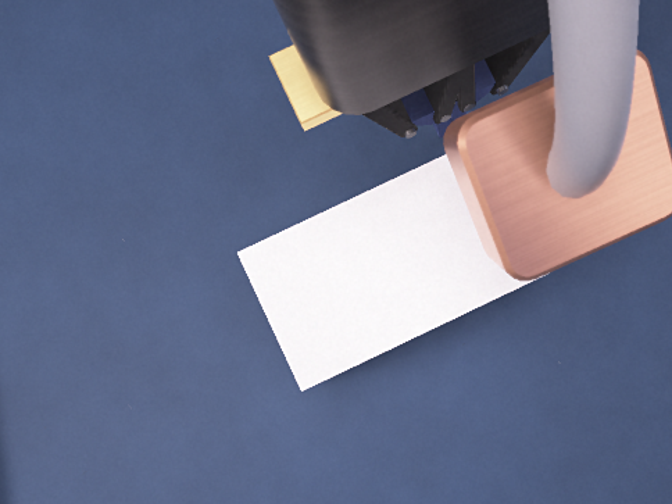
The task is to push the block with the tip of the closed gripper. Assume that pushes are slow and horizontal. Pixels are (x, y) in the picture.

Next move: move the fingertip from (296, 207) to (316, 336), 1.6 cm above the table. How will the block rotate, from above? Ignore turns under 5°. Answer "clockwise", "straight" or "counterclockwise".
counterclockwise
